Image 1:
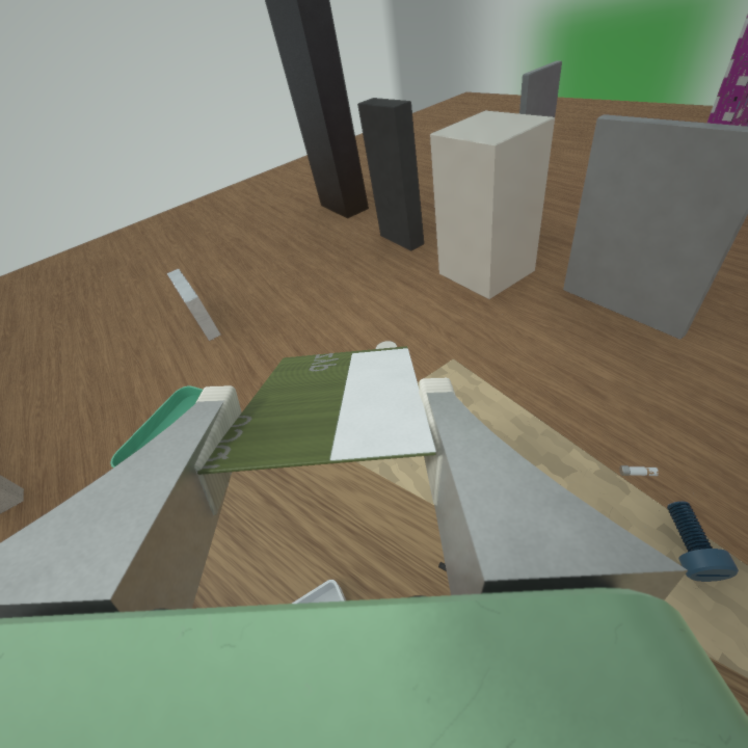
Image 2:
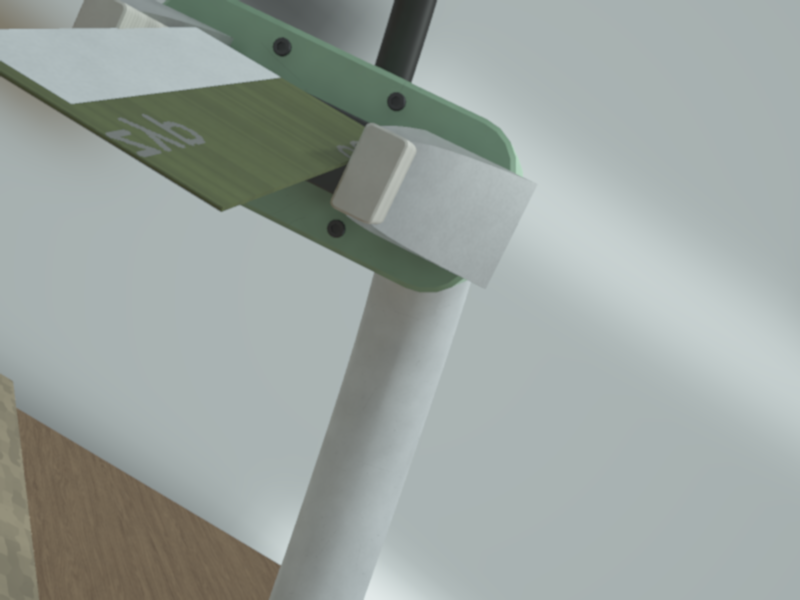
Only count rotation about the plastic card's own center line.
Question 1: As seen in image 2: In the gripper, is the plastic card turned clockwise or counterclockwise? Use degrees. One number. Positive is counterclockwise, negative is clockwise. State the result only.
-4
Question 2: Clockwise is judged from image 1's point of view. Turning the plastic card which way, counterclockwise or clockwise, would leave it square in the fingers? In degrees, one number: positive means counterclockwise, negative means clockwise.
-4
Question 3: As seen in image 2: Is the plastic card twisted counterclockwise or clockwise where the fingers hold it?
Clockwise
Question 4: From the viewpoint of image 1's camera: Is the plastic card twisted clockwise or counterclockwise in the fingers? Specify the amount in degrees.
Counterclockwise, 4°
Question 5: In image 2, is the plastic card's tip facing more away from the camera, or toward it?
Toward
